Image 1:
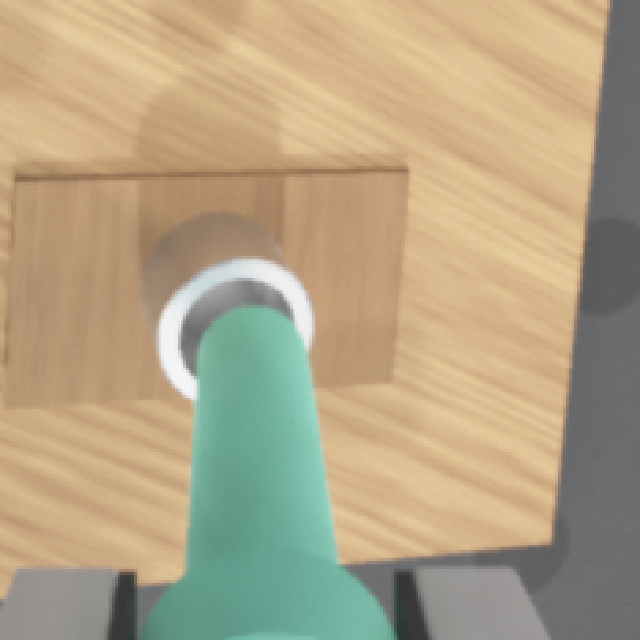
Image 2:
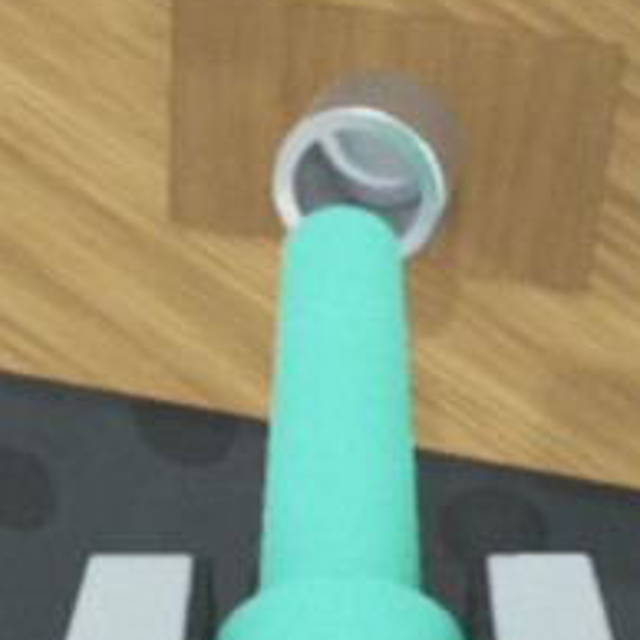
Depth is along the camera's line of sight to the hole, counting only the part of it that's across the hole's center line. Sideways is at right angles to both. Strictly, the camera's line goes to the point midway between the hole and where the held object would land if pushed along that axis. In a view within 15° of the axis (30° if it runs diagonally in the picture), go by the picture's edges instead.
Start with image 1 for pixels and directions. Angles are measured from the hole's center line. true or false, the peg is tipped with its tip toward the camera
false
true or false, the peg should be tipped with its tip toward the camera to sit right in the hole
true
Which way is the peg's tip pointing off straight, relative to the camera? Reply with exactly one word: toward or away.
away
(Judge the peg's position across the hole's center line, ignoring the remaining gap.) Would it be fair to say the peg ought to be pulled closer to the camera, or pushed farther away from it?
pushed
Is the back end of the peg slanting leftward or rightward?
It slants leftward.
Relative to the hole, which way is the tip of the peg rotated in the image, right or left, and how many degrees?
Right, 9 degrees
